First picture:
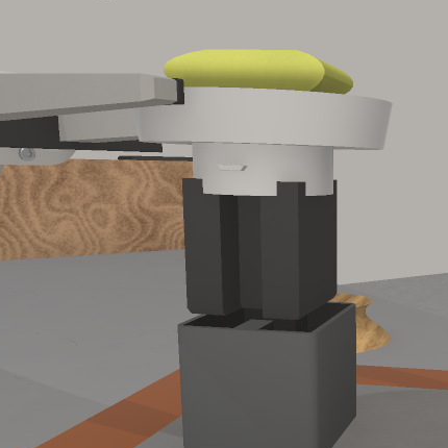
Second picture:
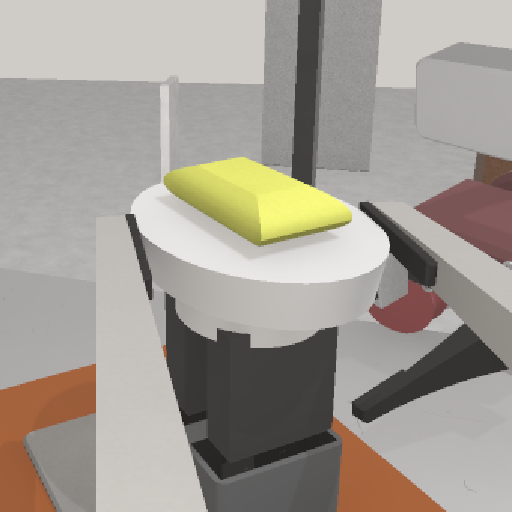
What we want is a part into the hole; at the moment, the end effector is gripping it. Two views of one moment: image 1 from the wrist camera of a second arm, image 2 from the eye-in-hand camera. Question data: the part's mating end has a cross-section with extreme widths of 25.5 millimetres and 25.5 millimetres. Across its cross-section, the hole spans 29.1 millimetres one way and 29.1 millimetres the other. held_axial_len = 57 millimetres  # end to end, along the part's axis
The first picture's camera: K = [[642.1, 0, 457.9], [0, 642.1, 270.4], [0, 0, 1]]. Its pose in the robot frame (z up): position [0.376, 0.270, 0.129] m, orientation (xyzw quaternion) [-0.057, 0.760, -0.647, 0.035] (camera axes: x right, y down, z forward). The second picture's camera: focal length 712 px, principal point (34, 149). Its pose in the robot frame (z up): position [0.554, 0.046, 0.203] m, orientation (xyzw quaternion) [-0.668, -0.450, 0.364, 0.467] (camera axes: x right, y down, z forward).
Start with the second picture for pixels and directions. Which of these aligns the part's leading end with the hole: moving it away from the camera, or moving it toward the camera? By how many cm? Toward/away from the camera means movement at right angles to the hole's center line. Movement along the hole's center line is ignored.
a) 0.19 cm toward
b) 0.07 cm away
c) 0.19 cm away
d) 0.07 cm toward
b
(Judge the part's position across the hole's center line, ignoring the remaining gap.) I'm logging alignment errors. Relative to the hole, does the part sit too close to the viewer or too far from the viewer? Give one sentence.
It sits too close to the viewer.
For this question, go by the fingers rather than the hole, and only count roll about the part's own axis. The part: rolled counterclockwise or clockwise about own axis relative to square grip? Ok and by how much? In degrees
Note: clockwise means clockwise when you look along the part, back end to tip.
Counterclockwise, 20.6 degrees
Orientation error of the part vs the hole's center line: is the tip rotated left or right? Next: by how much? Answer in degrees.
Right, 0.3 degrees
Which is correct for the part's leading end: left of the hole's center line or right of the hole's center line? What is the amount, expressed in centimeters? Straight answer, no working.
Right, 0.11 cm
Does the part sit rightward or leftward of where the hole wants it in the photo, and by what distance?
Rightward, 1.1 mm
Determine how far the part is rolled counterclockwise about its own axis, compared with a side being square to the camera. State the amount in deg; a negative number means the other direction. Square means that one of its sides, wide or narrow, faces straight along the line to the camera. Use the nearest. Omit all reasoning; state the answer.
35.7
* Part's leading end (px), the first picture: (267, 305)
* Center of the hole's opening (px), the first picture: (273, 313)
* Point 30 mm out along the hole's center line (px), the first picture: (270, 186)
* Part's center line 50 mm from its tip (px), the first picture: (263, 86)
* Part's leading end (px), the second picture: (245, 412)
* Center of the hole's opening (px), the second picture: (239, 417)
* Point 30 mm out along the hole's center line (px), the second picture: (242, 300)
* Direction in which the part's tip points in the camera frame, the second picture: [0.07, 0.95, 0.29]
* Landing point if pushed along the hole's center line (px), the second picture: (245, 420)
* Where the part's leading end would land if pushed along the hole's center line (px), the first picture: (267, 313)
